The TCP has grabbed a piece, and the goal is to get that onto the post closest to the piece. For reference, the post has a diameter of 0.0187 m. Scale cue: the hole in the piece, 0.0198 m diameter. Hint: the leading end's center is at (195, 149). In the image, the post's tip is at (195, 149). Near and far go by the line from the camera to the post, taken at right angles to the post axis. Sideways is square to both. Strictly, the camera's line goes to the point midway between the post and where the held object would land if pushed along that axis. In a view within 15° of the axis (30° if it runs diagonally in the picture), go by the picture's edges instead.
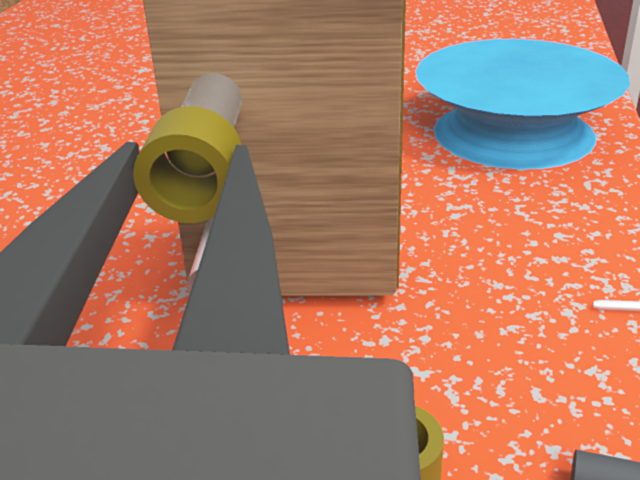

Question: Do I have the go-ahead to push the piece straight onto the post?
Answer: Yes. It's lined up and straight, so slide it straight on.
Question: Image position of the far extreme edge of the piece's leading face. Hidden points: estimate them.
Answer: (181, 186)
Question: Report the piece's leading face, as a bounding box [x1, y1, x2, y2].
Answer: [149, 106, 242, 190]
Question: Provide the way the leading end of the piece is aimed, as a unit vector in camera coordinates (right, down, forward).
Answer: [0.05, -0.55, 0.84]
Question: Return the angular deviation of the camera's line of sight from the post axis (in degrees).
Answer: 29
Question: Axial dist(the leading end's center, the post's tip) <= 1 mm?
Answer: yes
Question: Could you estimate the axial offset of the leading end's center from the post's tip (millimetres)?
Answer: 0
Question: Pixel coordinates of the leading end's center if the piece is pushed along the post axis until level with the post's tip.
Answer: (196, 149)
